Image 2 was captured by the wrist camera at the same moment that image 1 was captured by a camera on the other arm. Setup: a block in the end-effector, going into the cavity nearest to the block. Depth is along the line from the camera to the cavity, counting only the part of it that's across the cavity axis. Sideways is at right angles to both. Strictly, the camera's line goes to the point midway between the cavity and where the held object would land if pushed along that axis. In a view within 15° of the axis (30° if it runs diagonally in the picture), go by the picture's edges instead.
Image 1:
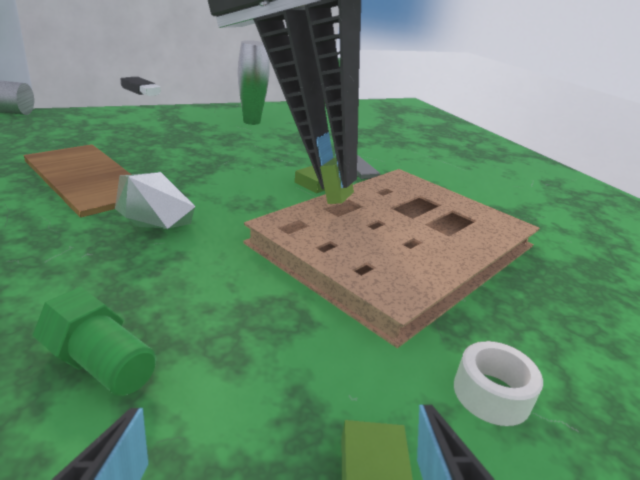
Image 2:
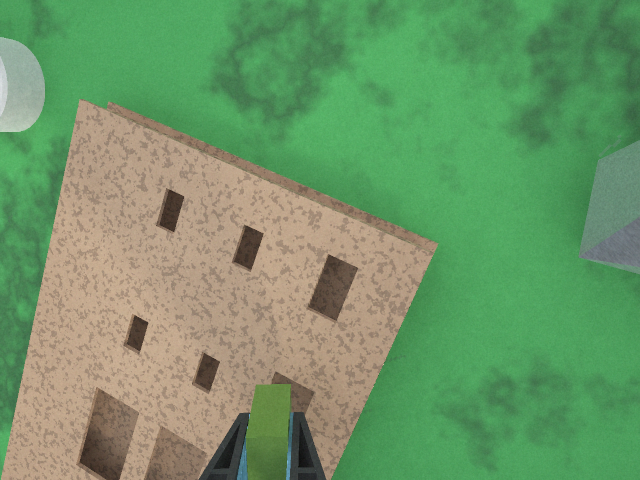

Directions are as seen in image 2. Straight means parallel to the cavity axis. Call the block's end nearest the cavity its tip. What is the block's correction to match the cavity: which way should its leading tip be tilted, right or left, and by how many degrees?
Right, 17 degrees

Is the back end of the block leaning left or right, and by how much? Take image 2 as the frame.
Right, 17°

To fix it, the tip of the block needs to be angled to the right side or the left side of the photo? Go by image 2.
It needs to be angled to the right side.

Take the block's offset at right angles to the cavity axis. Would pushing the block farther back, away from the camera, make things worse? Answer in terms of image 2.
No

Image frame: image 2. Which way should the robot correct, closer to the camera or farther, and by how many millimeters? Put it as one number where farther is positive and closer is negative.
+4 mm

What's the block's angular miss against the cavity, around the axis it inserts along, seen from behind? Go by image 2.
21 degrees counterclockwise

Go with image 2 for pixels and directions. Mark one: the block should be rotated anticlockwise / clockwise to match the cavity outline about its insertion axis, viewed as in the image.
clockwise

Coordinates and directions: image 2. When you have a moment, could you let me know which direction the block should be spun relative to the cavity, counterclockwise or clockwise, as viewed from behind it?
Clockwise
